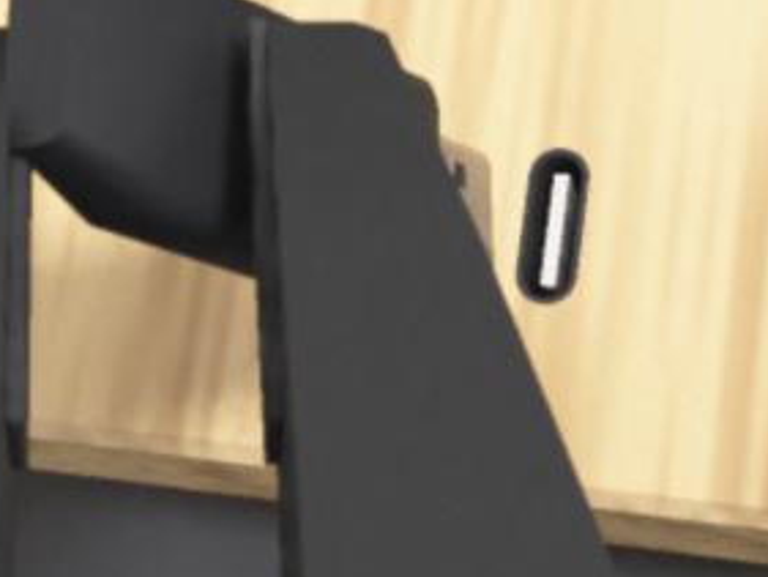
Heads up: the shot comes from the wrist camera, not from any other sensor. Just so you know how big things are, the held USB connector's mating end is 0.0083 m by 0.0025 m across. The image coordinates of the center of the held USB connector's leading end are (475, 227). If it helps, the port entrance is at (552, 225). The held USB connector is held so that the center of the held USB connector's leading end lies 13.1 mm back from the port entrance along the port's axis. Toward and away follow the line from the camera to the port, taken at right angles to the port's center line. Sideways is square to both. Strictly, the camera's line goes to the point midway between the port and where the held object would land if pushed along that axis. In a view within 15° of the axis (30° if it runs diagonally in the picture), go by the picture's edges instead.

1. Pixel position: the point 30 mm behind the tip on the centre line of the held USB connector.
(100, 82)
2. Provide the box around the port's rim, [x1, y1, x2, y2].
[521, 154, 583, 298]
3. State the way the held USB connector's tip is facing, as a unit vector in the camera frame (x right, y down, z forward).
[0.65, 0.27, 0.71]
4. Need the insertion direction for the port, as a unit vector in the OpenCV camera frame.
[0.31, 0.35, 0.88]
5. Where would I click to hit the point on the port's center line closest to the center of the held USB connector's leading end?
(512, 154)
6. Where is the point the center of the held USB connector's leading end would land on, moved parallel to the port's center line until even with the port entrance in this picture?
(518, 293)
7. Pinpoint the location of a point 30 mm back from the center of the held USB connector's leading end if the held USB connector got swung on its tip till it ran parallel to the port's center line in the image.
(341, 23)
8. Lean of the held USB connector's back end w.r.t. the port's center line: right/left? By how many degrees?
Left, 20.4 degrees
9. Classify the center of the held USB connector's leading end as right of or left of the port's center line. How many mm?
Left, 3.6 mm
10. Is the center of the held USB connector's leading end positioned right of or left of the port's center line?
Left
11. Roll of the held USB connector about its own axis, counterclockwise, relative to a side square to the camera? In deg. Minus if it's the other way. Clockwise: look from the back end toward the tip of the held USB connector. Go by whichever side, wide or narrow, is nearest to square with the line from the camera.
27.0
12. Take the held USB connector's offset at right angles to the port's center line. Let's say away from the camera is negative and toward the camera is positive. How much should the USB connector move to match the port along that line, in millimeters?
-2.4 mm
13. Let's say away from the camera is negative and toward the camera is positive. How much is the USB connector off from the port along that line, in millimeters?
+2.4 mm
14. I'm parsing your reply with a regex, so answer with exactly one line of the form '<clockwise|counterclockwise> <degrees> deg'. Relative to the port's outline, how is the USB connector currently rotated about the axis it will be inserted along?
counterclockwise 8.8 deg
